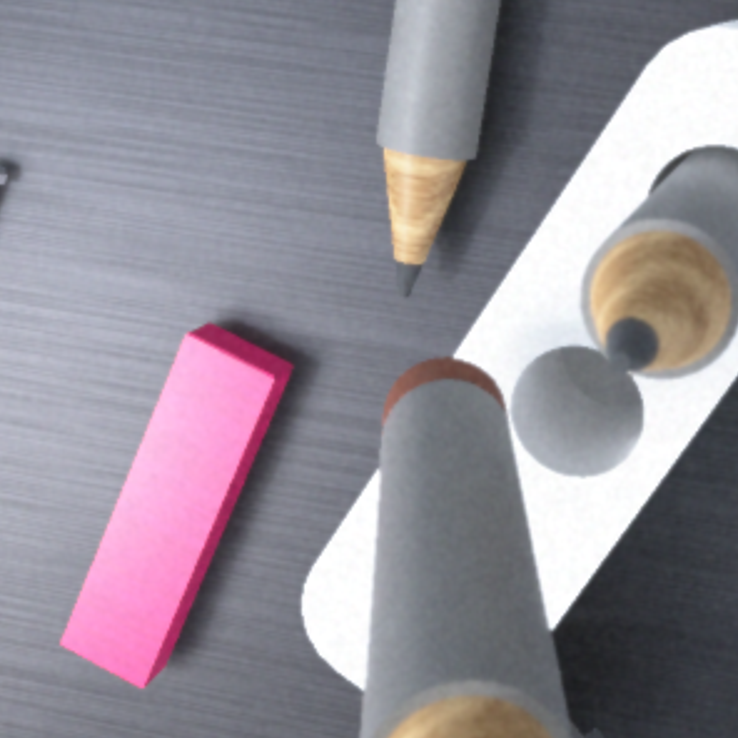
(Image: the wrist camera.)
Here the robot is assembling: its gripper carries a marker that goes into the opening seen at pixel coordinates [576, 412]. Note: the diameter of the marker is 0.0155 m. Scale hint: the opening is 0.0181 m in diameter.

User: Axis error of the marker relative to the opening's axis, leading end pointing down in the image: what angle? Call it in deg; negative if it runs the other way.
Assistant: -1.0
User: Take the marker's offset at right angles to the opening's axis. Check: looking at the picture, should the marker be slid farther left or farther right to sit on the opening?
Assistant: Farther right
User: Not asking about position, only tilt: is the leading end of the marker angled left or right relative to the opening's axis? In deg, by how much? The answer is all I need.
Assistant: 16.7 degrees left
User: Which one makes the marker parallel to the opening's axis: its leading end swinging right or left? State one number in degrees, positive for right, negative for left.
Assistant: 16.7
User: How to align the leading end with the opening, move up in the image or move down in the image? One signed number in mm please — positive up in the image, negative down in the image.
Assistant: -2
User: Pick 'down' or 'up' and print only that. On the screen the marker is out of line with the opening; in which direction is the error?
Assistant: up
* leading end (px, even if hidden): [445, 414]
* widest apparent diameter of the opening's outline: 137 px
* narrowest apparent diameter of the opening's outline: 129 px
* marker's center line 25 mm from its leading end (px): [449, 482]
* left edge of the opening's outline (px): [510, 408]
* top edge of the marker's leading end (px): [444, 362]
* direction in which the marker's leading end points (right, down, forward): [-0.11, -0.18, 0.98]
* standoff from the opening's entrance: 12 mm
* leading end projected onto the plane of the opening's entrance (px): [469, 389]
